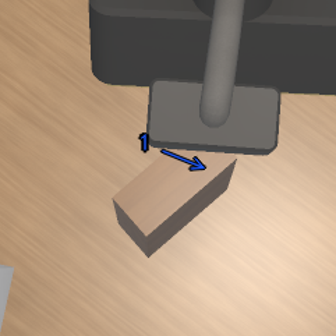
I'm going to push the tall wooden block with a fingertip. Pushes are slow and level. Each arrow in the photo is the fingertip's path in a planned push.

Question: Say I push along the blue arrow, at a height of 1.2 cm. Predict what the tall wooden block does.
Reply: It slides, and turns clockwise by about 25° (seen from above).
